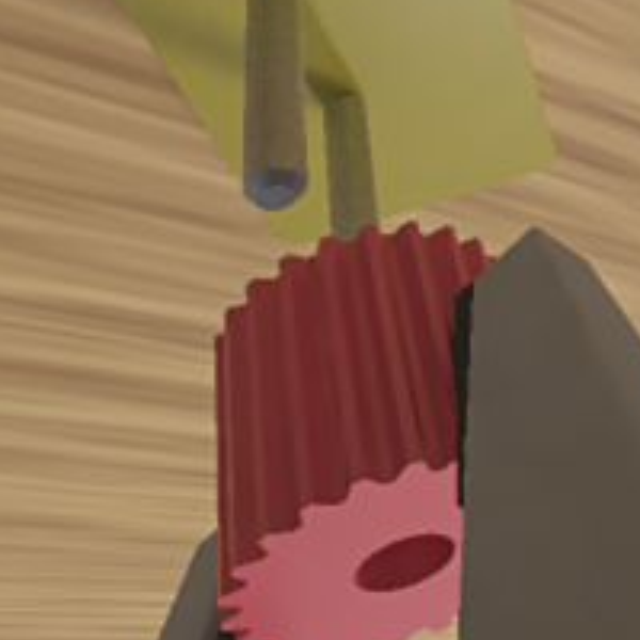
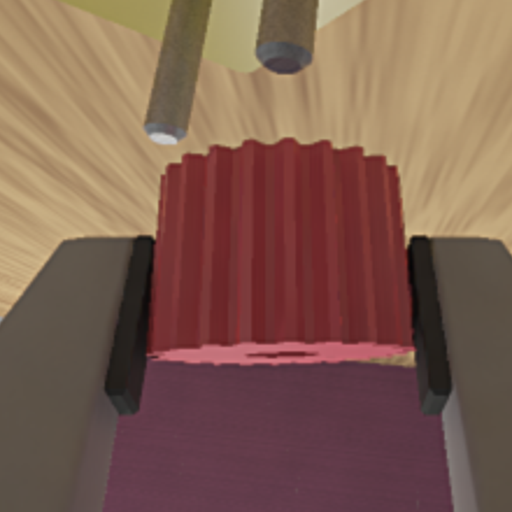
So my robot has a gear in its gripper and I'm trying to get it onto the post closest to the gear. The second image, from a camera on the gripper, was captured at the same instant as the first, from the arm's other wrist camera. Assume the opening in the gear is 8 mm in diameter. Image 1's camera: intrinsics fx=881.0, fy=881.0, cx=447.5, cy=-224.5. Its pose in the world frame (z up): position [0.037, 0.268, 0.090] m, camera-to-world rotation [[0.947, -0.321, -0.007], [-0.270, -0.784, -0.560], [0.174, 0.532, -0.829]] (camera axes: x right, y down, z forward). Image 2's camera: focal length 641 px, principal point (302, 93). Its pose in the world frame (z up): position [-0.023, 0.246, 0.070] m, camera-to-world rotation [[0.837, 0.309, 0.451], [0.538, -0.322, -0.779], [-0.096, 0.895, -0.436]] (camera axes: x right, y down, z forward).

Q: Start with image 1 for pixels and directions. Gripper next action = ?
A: Tilt the gear's back end 4° to the left and 5° further from the camera, pivoting on its leading end. Move the gear 7.9 mm to the left and 5.4 mm nearer to the camera. Then slide it straight on.
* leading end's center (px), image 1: (365, 322)
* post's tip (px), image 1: (275, 198)
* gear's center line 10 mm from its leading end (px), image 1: (384, 437)
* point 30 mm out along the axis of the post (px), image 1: (281, 588)
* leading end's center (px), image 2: (281, 182)
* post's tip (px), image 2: (282, 66)
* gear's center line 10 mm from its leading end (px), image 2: (281, 268)
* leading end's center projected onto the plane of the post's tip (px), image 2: (290, 103)
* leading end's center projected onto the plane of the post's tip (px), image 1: (355, 218)
